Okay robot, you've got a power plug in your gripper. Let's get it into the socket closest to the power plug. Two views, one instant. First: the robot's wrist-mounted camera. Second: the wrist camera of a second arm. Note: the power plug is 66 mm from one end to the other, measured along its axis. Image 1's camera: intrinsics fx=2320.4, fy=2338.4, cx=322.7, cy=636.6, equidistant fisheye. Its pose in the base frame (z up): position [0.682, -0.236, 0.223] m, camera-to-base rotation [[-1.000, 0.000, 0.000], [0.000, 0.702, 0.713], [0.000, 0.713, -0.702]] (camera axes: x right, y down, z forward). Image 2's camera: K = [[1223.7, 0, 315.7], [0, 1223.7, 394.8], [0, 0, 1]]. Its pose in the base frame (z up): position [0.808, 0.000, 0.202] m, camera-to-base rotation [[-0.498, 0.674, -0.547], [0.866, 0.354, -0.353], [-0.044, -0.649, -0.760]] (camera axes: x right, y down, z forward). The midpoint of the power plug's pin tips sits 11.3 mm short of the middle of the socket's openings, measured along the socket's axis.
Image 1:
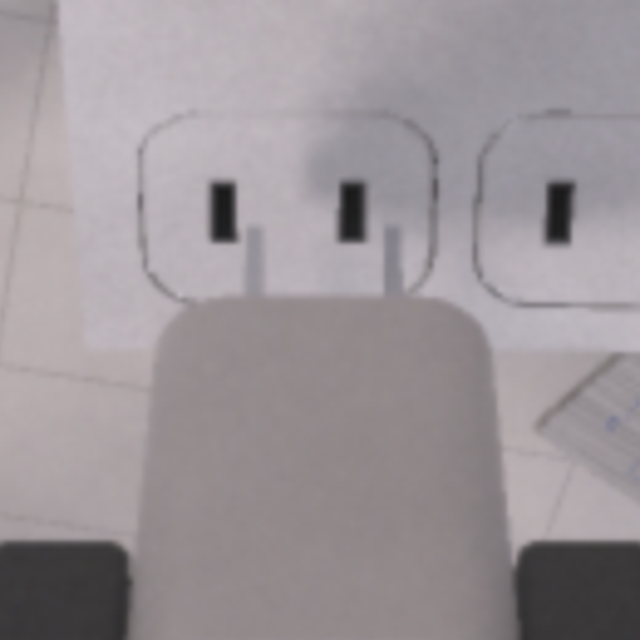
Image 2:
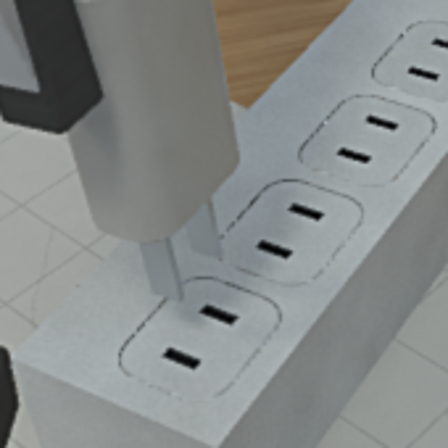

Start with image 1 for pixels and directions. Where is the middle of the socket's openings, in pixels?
(287, 212)

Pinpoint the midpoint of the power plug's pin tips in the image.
(323, 251)

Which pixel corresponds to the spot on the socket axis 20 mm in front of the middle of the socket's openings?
(285, 337)

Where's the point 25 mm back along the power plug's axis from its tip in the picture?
(323, 409)

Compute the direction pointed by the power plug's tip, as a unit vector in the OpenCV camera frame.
[0.00, -0.67, 0.75]

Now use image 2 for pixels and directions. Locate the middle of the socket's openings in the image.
(200, 336)

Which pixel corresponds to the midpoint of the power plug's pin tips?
(188, 275)

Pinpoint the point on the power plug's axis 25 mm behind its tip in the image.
(162, 165)

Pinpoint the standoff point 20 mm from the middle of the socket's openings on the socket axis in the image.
(187, 258)

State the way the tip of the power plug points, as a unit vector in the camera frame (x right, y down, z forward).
[0.10, 0.67, 0.74]

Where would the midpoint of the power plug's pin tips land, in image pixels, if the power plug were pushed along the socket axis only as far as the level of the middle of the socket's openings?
(195, 318)

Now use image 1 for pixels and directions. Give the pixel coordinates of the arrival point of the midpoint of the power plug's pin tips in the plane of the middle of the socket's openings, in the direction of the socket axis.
(323, 183)

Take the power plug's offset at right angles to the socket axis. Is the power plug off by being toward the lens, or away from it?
Toward the lens, 3.5 mm.

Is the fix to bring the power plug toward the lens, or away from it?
Away from the lens, 3.5 mm.

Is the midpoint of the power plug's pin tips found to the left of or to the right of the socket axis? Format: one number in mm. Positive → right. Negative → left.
3.5

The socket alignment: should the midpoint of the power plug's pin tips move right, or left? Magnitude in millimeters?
3.5 mm left

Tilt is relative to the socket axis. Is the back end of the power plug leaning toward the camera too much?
Yes

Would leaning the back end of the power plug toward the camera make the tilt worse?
Yes

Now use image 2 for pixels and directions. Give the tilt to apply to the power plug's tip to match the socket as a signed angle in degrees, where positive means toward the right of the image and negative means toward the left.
-3°

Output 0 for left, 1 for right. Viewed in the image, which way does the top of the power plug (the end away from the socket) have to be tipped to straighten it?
1
